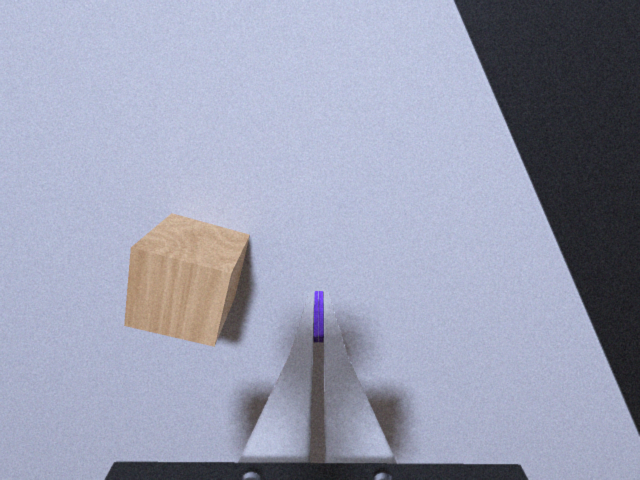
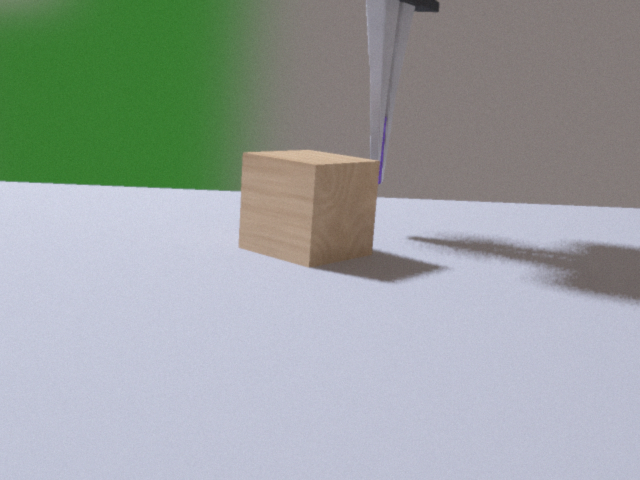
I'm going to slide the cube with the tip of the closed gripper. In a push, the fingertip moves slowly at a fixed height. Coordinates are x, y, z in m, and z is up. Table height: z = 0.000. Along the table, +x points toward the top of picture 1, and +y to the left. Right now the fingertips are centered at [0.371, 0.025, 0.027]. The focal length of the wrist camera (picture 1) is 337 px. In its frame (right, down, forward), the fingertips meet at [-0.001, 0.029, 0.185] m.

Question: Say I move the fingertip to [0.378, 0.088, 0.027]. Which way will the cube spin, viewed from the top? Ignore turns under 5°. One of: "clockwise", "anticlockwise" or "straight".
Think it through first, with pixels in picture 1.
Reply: The push goes from [318, 293] to [202, 282].
In picture 1, it goes mostly left.
The center of mass is at [192, 276]. Projected to the push's height, it's at [189, 280].
The push's line passes through the center of mass.
Pushing left, through the center of mass, slides it with almost no turn.
Answer: straight
